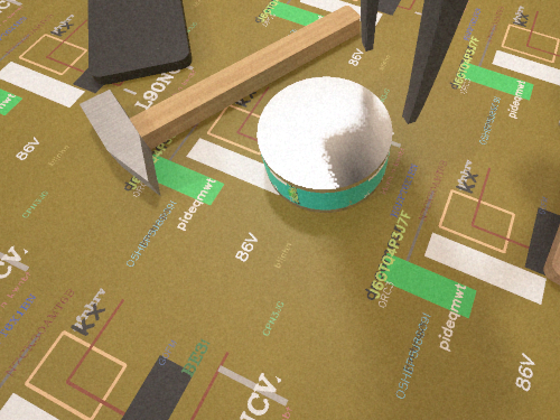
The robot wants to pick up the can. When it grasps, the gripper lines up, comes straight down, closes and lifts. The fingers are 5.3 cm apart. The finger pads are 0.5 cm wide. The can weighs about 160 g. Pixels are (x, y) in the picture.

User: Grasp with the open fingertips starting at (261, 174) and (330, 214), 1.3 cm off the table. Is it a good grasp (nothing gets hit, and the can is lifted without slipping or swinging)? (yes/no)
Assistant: no
